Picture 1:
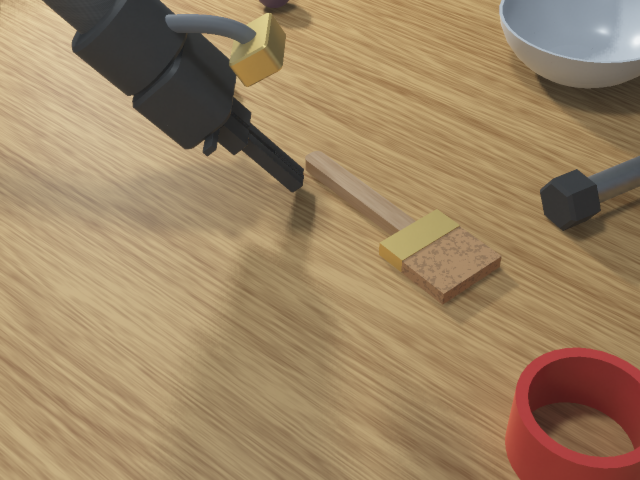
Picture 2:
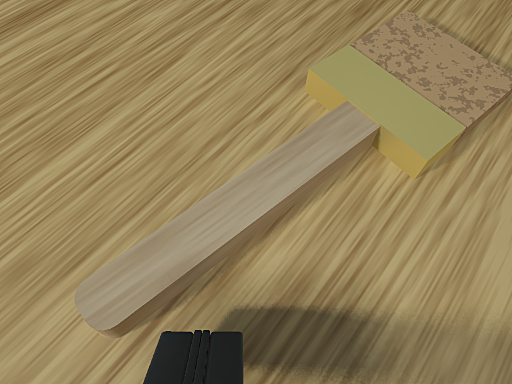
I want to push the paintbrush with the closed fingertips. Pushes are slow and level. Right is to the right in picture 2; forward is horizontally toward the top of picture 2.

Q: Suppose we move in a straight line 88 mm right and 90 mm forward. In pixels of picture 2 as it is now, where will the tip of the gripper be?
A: (430, 121)

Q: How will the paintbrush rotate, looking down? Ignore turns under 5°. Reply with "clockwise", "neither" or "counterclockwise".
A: counterclockwise
